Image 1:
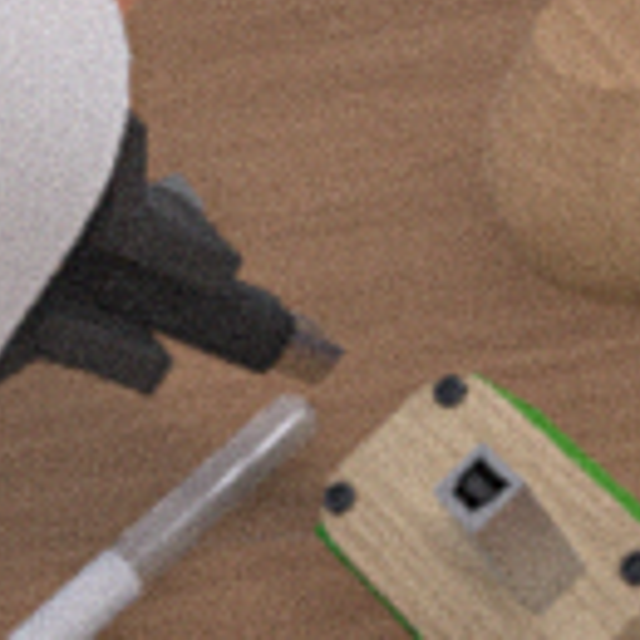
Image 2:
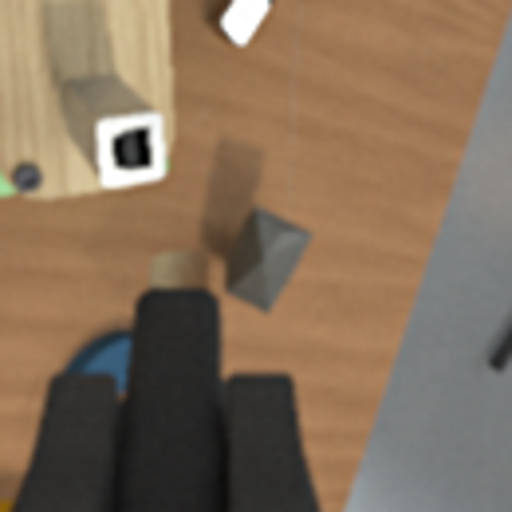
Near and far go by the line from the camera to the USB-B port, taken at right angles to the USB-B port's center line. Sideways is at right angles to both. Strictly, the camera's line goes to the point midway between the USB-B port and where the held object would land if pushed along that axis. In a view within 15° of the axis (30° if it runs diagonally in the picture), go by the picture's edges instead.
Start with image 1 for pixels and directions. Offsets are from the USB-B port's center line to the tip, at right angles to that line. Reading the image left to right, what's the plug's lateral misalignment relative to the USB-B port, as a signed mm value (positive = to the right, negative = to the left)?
-7.5 mm
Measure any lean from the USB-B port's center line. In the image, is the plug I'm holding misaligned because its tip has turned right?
Yes
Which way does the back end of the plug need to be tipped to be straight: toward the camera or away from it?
The back end needs to be tipped away from the camera.
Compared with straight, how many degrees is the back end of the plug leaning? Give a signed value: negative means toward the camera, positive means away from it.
-3°
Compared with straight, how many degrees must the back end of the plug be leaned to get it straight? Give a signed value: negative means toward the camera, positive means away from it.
+3°
